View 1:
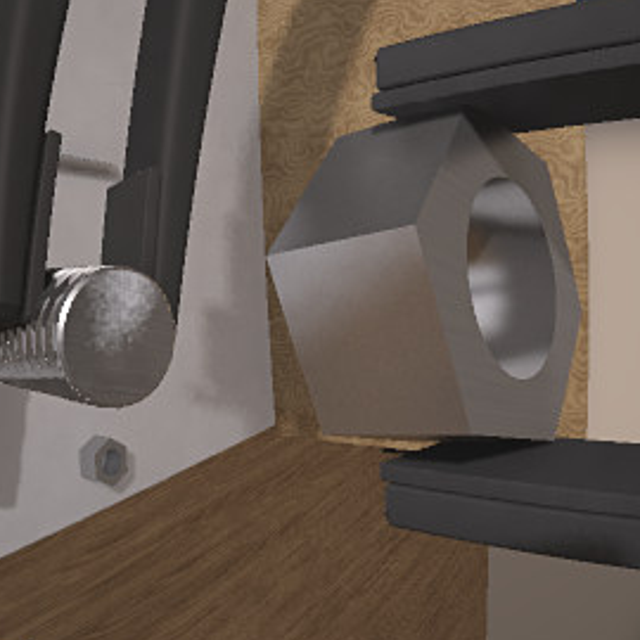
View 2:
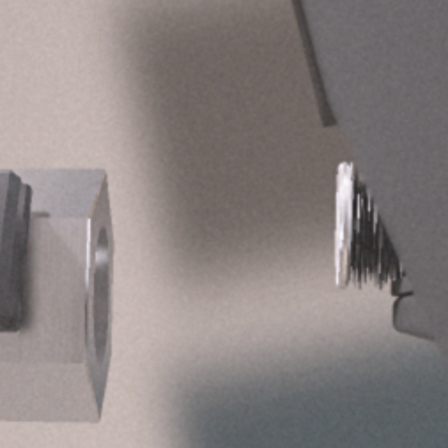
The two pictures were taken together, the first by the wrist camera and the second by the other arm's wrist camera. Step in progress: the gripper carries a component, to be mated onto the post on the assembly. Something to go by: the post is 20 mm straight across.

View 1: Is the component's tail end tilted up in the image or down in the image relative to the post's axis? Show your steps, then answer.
Leading end at [380, 296]
10 mm back along its center line: [457, 285]
If it were straight, that would be at [457, 296]
The difference has a component of 11.0 px up in the image
At about 9.5 px/mm, that's 11.0 / 9.5 = 1.2 mm
Its tail end leans asin(1.2 / 10) = 7° that way, so its leading end points down in the image
So: Up
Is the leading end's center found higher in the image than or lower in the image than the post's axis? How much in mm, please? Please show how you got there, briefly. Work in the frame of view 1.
Leading end at [380, 296], post at [121, 337]
Gap along the axis ≈ 34.1 mm
Pushed straight on, it lands at [192, 296]
Its miss has a component of 43.4 px up in the image
Scale that way ≈ 7.18 px/mm
Offset = 43.4 / 7.18 = 6.0 mm
So: Higher, 6.0 mm
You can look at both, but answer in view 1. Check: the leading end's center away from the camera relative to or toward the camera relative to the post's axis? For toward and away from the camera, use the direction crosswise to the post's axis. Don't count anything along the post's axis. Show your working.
View 1: leading end at [380, 296], post at [121, 337]
View 2: leading end at [101, 295], post at [337, 226]
Let g be the gap along the axis, d the offset away from view 1's camera, and s the offset downward in view 1
s ≈ -6.0 mm
In view 1 it looks 28.2 mm out along the axis: 0.54 g + 0.84 d + 0.05 s = 28.2
In view 2 it looks 33.8 mm out along the axis: 1.0 g - 0.01 d + 0.03 s = 33.8
Solving: g = 34.1 mm, d = 12.0 mm
So: Away
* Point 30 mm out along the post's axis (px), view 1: [277, 349]
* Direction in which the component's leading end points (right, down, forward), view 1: [-0.80, 0.12, 0.58]
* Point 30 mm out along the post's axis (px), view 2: [140, 225]
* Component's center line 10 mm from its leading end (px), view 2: [34, 294]
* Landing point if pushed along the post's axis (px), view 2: [338, 296]
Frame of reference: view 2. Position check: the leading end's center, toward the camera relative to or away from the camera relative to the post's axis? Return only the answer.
Toward
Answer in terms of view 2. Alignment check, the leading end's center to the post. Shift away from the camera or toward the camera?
Away
